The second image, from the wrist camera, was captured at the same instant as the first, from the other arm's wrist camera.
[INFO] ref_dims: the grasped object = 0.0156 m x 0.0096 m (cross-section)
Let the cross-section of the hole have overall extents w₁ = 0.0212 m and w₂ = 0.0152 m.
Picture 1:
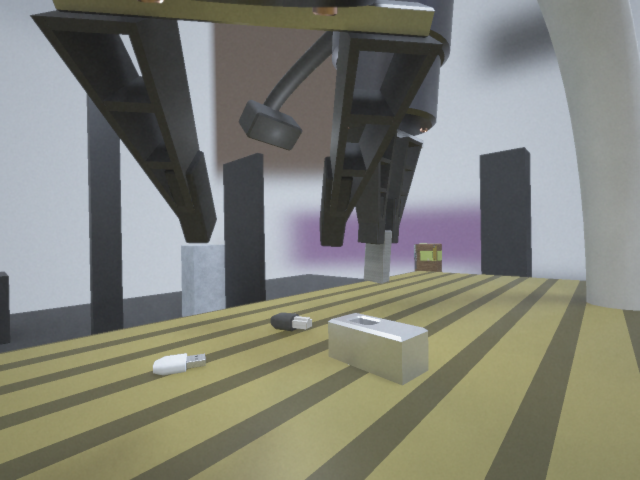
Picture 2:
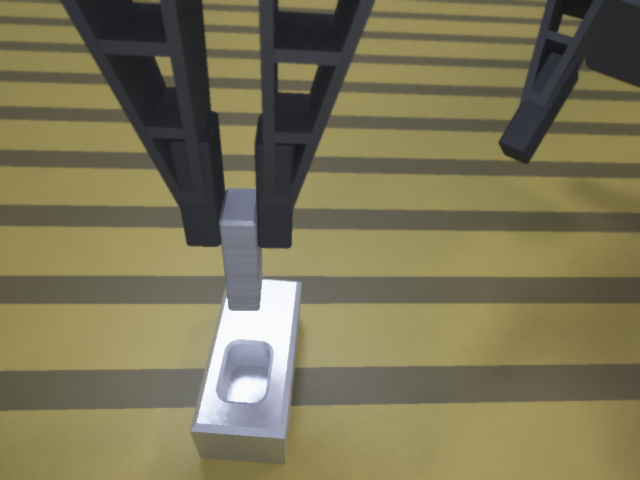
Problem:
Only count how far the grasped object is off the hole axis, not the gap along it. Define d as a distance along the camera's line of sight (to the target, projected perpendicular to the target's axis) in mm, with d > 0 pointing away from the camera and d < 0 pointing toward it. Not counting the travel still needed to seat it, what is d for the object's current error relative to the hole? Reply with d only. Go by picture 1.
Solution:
-7
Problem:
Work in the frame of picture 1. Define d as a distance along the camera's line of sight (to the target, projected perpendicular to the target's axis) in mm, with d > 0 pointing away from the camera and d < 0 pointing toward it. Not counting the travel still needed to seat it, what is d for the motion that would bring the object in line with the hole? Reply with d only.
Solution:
7
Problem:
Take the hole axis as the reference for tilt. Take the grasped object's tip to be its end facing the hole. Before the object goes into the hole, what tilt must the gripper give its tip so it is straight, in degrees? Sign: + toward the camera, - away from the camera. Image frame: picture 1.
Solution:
+3.4°
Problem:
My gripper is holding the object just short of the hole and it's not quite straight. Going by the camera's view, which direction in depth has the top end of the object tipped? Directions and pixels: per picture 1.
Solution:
Toward the camera
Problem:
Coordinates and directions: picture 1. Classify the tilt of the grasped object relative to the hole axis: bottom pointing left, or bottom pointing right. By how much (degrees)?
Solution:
left, 4.0°
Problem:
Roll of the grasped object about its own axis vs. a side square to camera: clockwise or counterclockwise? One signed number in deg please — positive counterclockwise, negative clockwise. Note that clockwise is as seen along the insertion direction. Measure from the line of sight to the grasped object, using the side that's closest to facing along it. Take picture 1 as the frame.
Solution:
-32.4
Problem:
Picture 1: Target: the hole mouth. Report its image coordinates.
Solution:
(364, 320)
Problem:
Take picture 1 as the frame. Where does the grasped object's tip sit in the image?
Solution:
(376, 281)
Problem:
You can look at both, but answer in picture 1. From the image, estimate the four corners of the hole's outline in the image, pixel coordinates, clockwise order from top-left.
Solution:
(346, 319), (359, 315), (382, 321), (369, 325)
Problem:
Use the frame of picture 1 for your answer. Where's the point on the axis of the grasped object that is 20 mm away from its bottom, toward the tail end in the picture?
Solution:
(377, 252)
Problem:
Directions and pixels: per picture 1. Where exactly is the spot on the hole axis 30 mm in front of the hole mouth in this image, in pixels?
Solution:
(363, 278)
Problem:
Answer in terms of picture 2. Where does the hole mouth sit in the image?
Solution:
(245, 370)
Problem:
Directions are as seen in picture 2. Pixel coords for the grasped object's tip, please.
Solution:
(246, 293)
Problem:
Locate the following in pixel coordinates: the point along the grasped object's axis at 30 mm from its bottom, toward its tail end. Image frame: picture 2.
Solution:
(241, 219)
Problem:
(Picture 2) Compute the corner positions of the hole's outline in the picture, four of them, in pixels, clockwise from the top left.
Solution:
(229, 341), (271, 344), (263, 401), (217, 398)
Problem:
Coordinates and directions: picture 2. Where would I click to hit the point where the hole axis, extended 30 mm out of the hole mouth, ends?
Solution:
(239, 322)
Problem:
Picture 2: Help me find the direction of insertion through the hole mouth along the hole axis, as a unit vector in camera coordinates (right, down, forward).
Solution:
[-0.06, 0.68, 0.73]
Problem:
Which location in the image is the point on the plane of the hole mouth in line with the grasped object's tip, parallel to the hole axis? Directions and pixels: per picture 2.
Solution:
(251, 341)
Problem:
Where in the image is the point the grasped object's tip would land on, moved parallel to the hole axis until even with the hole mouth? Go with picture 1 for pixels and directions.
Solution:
(376, 323)
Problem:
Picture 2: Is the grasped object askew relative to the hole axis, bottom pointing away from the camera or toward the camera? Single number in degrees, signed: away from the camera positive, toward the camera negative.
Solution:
-5.0
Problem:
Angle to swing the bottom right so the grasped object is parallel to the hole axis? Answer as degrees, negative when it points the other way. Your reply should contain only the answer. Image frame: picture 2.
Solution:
1.4
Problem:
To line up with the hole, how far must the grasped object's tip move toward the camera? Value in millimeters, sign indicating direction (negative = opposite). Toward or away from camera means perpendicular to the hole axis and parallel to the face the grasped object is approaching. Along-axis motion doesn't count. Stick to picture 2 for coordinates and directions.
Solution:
11
